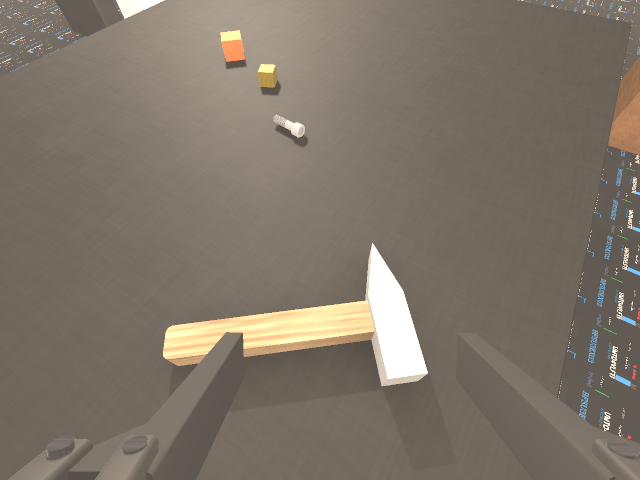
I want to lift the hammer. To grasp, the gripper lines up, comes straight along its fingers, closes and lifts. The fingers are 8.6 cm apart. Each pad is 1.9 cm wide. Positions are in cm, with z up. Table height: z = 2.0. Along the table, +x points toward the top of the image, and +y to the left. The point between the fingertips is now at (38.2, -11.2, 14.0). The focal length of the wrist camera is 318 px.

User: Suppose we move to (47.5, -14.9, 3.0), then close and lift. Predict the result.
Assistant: It's held firmly, and lifts cleanly.

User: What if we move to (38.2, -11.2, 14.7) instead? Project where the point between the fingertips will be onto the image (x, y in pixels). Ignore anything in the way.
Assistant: (350, 351)

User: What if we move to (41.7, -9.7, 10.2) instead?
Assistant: (315, 308)
